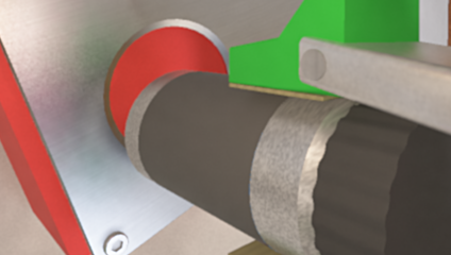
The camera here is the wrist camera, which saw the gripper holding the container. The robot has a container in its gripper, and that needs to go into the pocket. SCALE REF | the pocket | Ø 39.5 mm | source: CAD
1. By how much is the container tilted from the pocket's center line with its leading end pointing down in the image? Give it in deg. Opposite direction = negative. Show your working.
Leading end at (177, 124)
50 mm back along its center line: (307, 165)
If it were straight, that would be at (302, 157)
The difference has a component of 7.1 px down in the image
At about 5.36 px/mm, that's 7.1 / 5.36 = 1.3 mm
Its tail end leans asin(1.3 / 50) = 1° that way, so its leading end points up in the image
Answer: -1
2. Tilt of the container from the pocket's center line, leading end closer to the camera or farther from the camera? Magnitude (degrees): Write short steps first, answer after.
If it were straight, the container would be seen about 29° from end-on
It's seen about 32° from end-on
Its tail end leans 32 - 29 = 3° farther from the camera, so its leading end points closer to the camera
Answer: 3° closer
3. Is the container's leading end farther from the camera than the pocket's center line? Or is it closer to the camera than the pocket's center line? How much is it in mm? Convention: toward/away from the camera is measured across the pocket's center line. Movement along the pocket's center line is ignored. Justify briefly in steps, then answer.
Leading end at (177, 124), pocket at (178, 89)
Gap along the axis ≈ 7.7 mm
Pushed straight in, it lands at (165, 121)
Its miss has a component of 4.4 px closer to the camera
Scale that way ≈ 3.01 px/mm
Offset = 4.4 / 3.01 = 1.5 mm
Answer: 1.5 mm closer
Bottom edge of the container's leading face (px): (163, 174)
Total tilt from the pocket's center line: 3°
